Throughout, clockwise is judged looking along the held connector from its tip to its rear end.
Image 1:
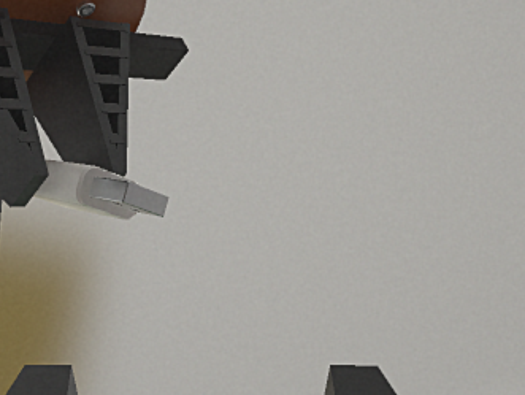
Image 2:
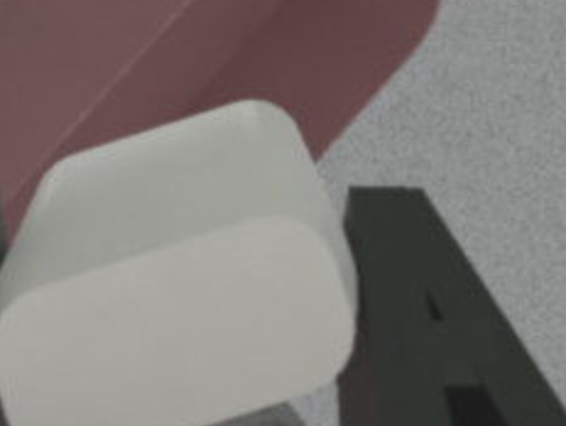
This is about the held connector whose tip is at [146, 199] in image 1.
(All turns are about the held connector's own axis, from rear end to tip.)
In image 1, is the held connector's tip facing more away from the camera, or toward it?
toward

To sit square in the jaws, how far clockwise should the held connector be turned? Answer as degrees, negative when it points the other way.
-18

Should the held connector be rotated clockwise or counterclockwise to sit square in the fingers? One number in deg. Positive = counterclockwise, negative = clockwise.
18
